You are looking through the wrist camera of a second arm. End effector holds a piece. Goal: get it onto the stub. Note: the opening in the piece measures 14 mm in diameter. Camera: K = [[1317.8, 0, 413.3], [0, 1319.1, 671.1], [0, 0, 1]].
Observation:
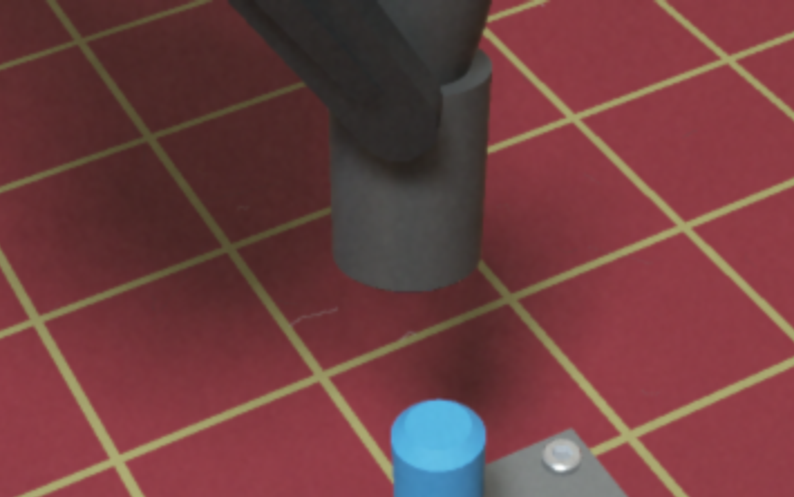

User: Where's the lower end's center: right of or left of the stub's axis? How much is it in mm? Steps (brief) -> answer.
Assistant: Lower end at x=406, y=254, stub at x=438, y=425
Gap along the axis ≈ 22.2 mm
Pushed straight on, it lands at x=410, y=379
Its miss has a component of 26.3 px left
Scale that way ≈ 7.13 px/mm
Offset = 26.3 / 7.13 = 3.7 mm
Final answer: 3.7 mm left
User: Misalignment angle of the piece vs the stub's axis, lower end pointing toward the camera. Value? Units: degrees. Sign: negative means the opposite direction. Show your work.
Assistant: If it were straight, the piece would be seen about 50° from end-on
It's seen about 61° from end-on
Its back end leans 61 - 50 = 11° away from the camera, so its lower end points toward the camera
Final answer: 11
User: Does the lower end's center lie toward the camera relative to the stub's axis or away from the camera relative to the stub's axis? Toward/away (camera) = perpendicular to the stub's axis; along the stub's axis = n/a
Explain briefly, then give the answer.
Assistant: Lower end at x=406, y=254, stub at x=438, y=425
Gap along the axis ≈ 22.2 mm
Pushed straight on, it lands at x=410, y=379
Its miss has a component of 46.0 px away from the camera
Scale that way ≈ 5.26 px/mm
Offset = 46.0 / 5.26 = 8.7 mm
Final answer: away
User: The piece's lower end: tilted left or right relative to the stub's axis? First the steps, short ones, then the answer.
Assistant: Lower end at x=406, y=254
20 mm back along its center line: x=409, y=97
If it were straight, that would be at x=402, y=114
The difference has a component of 6.7 px right
At about 8.63 px/mm, that's 6.7 / 8.63 = 0.8 mm
Its back end leans asin(0.8 / 20) = 2° that way, so its lower end points left
Final answer: left
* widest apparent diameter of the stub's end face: 67 px
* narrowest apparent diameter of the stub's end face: 49 px
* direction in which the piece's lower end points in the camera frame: [-0.02, 0.69, 0.73]
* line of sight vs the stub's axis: 43 deg
